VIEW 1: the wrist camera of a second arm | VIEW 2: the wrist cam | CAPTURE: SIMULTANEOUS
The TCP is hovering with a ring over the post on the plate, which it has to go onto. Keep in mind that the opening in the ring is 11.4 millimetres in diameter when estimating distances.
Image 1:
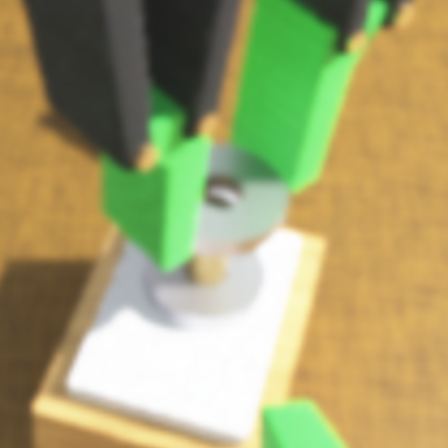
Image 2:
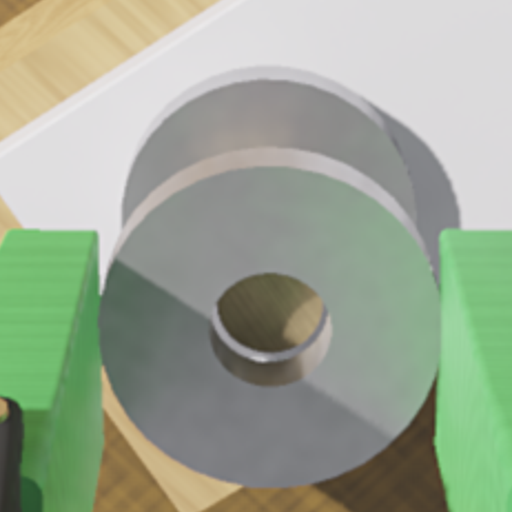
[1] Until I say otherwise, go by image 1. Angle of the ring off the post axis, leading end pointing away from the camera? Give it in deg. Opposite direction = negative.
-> 0

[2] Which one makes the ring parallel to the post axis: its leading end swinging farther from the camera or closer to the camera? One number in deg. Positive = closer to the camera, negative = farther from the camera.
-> 0

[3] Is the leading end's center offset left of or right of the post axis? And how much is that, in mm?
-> 0 mm
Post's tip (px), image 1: (215, 210)
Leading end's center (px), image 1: (217, 207)
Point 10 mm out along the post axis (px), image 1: (220, 181)
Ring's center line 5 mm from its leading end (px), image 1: (219, 193)
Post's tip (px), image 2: (269, 303)
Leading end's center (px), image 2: (269, 306)
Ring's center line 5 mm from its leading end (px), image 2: (269, 327)
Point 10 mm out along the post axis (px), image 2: (270, 346)
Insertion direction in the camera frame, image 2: [0.02, -0.22, 0.98]
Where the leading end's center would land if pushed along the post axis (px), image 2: (269, 300)
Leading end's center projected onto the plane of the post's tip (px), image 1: (216, 210)

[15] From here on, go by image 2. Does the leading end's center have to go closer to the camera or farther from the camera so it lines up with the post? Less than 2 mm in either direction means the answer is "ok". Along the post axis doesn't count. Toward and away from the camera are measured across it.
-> ok

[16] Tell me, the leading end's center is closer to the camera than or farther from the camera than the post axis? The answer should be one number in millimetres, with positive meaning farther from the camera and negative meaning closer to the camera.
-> 0
